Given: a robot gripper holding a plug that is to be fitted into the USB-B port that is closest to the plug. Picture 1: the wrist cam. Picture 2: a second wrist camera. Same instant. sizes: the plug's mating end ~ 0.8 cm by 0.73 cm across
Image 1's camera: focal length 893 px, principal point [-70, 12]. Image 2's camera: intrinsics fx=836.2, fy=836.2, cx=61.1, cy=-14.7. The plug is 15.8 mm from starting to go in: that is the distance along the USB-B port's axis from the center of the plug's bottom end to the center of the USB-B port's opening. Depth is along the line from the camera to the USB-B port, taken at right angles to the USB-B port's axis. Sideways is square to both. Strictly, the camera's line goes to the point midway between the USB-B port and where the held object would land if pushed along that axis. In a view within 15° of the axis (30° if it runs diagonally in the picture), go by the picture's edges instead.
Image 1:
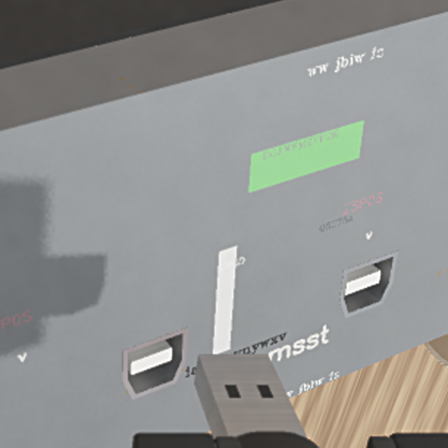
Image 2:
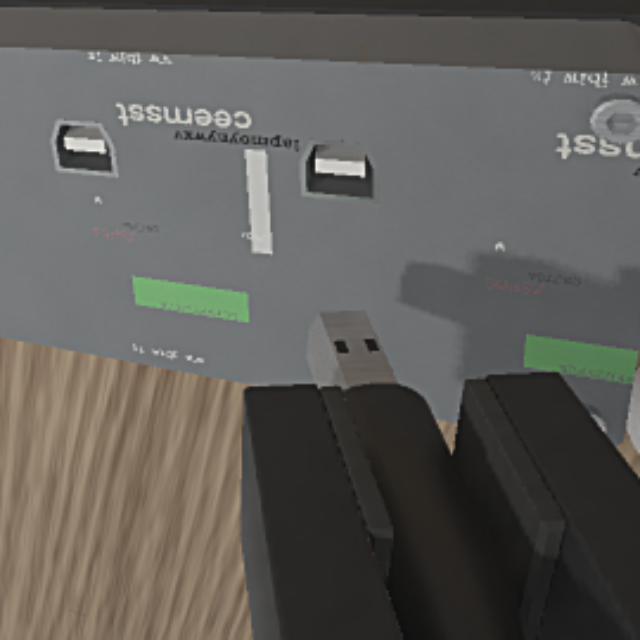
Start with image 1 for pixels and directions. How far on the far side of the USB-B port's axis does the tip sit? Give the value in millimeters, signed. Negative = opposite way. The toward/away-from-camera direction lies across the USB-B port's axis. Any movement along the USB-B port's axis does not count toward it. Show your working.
Image 1: tip at [228, 376], USB-B port at [155, 365]
Image 2: tip at [339, 332], USB-B port at [339, 170]
Let g be the gap along the axis, d the offset away from image 1's camera, and s the offset to the right in image 1
s ≈ 6.0 mm
In image 1 it looks 6.0 mm out along the axis: 0.81 g + 0.59 d - 0.02 s = 6.0
In image 2 it looks 19.5 mm out along the axis: 0.59 g - 0.64 d + 0.5 s = 19.5
Solving: g = 15.8 mm, d = -11.3 mm
Answer: -11.3
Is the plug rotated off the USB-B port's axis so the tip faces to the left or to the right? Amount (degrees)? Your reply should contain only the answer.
17° right
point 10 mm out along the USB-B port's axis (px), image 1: [199, 418]
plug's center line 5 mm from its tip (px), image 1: [242, 411]
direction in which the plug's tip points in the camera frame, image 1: [0.00, -0.39, 0.92]
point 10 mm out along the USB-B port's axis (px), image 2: [333, 218]
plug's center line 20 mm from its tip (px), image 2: [399, 482]
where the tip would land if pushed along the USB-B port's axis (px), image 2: [347, 247]
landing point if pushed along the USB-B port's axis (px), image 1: [151, 293]
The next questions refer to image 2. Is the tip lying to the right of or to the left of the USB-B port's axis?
right
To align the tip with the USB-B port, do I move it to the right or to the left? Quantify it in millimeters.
2.0 mm left
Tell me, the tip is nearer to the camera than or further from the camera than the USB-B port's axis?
further
